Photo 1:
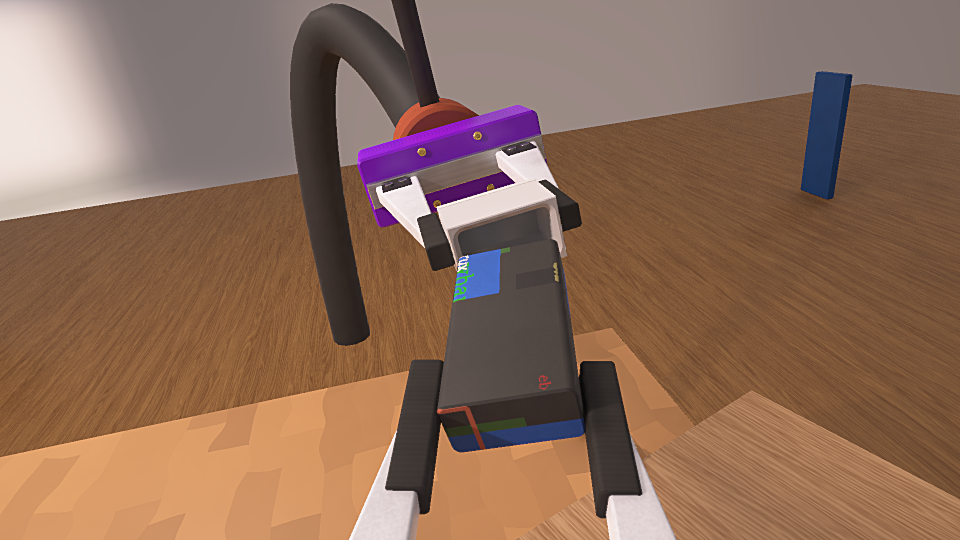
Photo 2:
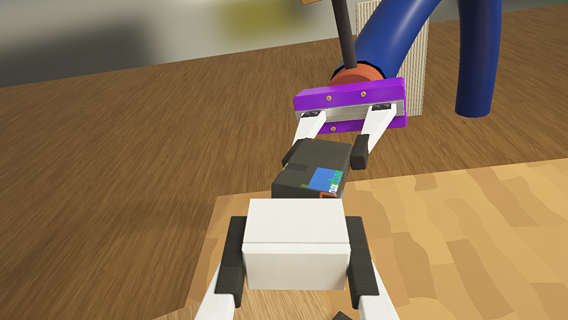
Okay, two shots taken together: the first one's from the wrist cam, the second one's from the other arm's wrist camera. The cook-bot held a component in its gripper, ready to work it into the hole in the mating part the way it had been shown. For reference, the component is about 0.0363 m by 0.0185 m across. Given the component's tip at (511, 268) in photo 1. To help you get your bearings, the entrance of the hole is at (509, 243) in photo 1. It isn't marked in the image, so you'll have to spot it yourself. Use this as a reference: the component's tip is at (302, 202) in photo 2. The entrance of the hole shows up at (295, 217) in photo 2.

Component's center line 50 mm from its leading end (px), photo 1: (511, 365)
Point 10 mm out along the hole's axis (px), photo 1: (515, 252)
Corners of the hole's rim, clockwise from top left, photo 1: (456, 234), (549, 206), (558, 251), (469, 279)
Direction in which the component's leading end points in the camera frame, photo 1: [0.05, -0.57, 0.82]
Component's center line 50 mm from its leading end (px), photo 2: (321, 164)
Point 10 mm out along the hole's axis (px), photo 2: (295, 204)
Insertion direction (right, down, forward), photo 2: [-0.03, 0.56, -0.83]
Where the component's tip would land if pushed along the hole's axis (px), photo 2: (302, 222)
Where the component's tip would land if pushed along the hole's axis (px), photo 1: (502, 253)
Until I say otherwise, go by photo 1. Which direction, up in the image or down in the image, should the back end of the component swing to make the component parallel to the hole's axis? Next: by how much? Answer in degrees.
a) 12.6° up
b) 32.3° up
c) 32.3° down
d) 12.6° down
a
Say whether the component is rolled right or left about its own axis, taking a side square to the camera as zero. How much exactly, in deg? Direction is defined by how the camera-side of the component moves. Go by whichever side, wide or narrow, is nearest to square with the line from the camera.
Left, 13.1°
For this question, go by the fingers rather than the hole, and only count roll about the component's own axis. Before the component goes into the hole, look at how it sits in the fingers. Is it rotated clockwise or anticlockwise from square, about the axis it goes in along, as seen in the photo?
It's rotated anticlockwise from square.
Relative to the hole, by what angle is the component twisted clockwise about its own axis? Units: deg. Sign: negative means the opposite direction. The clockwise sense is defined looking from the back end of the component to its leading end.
-1.7
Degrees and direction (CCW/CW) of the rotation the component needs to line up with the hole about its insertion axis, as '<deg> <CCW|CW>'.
1.7 CW
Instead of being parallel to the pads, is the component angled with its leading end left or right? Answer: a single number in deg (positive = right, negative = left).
0.0
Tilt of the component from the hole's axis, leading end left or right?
Right
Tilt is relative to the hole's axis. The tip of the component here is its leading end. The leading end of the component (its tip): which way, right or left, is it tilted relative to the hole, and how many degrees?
Right, 13.1°
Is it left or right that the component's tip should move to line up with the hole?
Right
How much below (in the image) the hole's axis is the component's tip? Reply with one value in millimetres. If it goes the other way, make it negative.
+4.1
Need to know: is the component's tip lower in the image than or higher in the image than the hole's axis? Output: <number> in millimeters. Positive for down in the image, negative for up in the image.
+4.1
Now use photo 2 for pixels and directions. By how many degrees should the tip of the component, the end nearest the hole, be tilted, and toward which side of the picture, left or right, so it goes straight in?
15.7° to the right
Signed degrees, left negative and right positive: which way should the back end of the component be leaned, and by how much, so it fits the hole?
-15.7°
